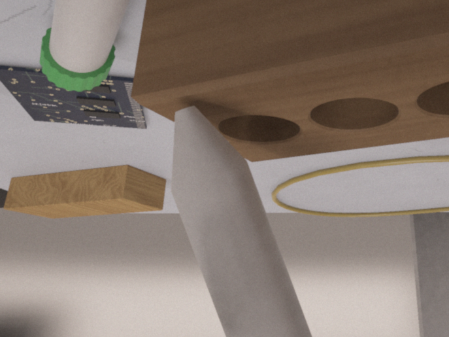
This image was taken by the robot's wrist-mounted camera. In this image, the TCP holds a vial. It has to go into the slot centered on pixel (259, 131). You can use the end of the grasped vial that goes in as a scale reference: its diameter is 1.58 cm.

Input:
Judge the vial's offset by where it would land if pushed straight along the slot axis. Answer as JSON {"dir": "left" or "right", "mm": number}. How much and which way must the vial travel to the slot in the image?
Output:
{"dir": "right", "mm": 16}
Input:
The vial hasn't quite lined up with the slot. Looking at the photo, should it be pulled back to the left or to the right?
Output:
It should be pulled back to the right.
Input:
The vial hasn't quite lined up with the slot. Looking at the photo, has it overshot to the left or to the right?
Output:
It has overshot to the left.
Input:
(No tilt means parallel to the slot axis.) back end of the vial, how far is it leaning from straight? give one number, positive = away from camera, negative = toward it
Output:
+20°
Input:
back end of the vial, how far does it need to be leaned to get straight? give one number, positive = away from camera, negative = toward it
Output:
-20°
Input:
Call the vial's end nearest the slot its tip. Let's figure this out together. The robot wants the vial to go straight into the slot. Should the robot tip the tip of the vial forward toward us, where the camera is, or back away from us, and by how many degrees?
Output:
Back away from us, 20 degrees.
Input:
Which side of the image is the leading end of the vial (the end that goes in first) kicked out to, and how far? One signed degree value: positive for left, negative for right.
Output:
24°
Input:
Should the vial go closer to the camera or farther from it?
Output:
Farther
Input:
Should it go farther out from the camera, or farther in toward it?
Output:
Farther out from the camera, 17 mm.
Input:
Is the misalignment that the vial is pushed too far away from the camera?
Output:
No
